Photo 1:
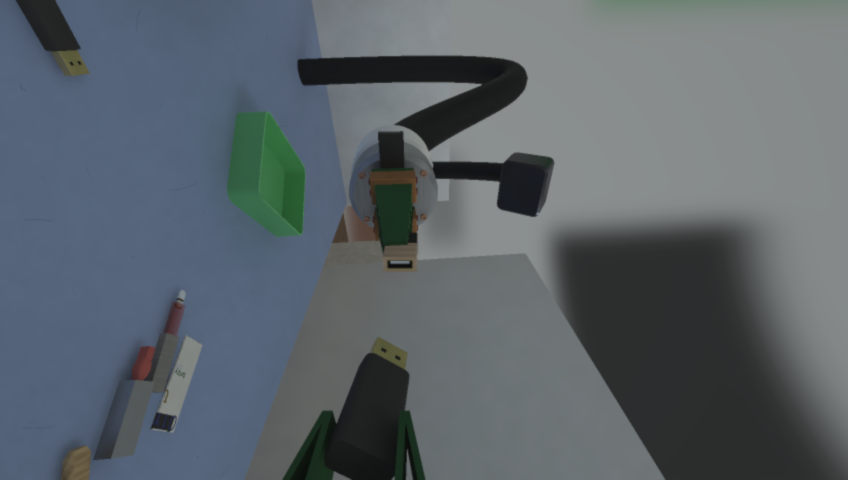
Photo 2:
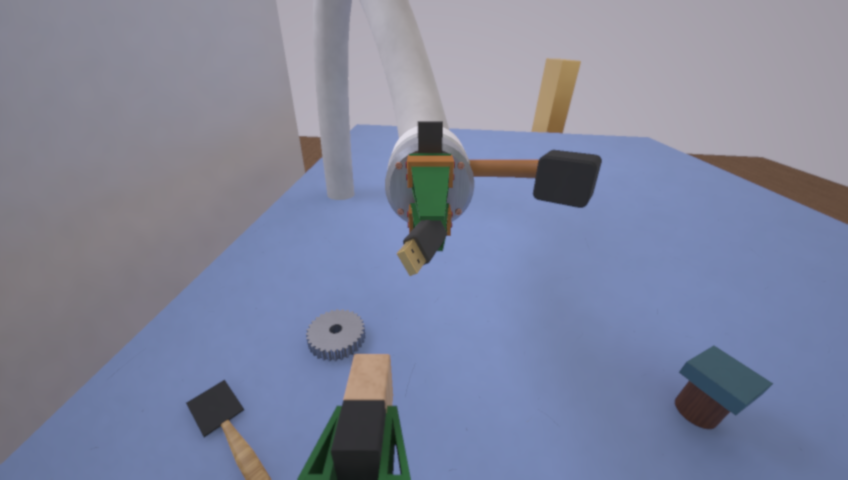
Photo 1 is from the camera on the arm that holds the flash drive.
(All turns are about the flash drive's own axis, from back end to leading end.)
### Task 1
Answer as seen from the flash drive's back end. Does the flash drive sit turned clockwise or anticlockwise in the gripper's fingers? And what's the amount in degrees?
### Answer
30.8° clockwise
